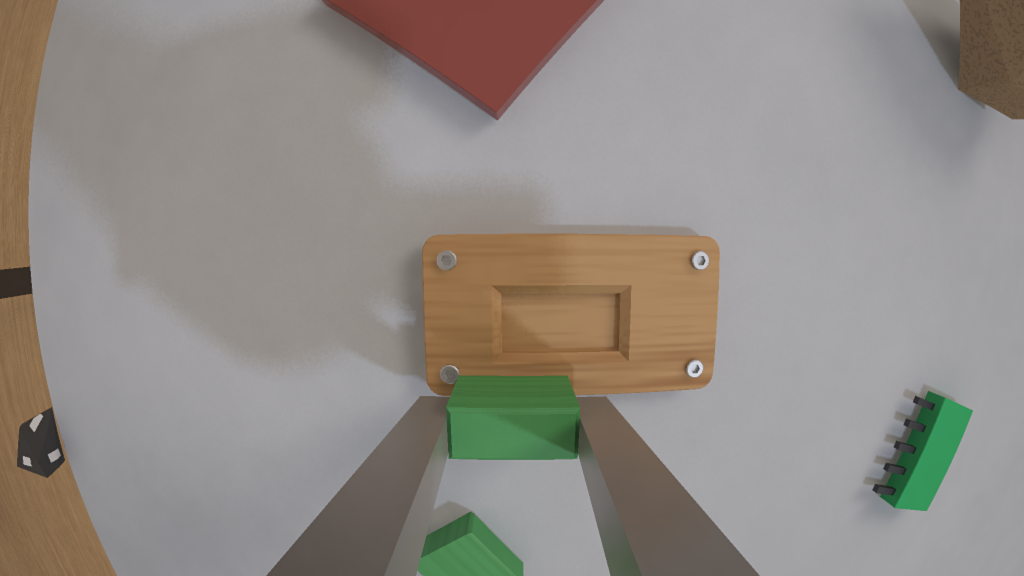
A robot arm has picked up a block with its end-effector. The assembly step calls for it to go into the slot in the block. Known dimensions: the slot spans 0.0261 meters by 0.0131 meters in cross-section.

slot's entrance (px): [562, 324]
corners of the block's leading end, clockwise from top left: [463, 377], [563, 378], [562, 414], [464, 414]
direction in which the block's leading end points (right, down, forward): [-0.01, -0.10, 0.99]
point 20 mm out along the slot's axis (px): [574, 346]
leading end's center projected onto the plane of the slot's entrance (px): [513, 394]

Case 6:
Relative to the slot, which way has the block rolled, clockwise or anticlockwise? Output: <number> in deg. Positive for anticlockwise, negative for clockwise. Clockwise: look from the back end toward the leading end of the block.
0

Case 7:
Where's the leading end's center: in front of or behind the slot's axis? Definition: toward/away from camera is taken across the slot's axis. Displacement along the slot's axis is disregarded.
behind

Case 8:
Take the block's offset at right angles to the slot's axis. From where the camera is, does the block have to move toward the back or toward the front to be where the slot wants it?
front
